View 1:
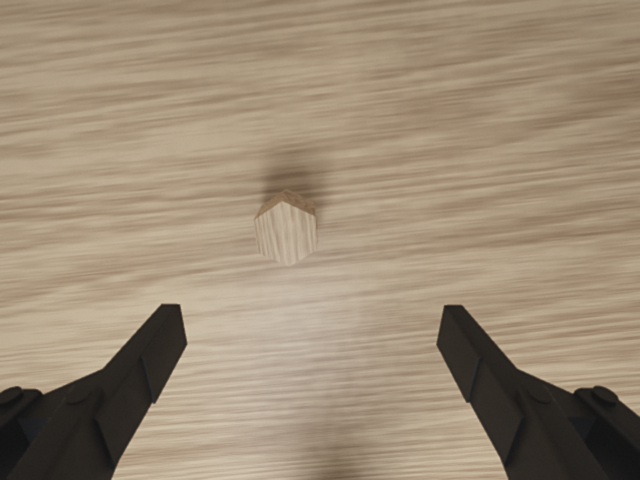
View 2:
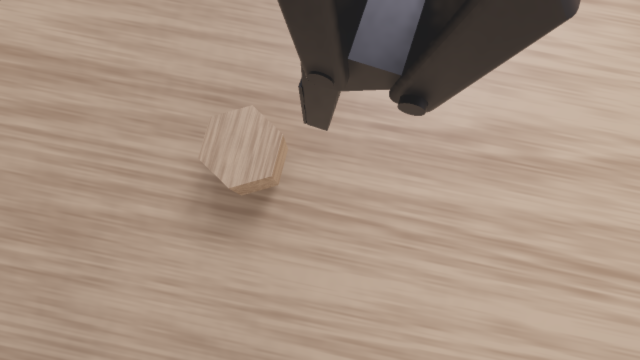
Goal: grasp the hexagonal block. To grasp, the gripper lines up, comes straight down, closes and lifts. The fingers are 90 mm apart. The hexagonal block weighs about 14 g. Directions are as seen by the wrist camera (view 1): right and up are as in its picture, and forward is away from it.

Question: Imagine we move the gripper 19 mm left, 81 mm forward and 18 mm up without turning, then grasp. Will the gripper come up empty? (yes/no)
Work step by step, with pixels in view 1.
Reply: Open fingertips: [211, 259] and [358, 260]
Their height above the table: 6 mm
Way in: clear.
The fingers overlap it by 20 mm from their tips.
They only catch its edge, so the first finger pushes it aside.
Answer: yes

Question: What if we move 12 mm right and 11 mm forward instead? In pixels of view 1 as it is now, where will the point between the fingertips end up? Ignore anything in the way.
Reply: [345, 317]

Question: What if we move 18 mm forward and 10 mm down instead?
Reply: [314, 337]

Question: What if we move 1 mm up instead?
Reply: [313, 321]
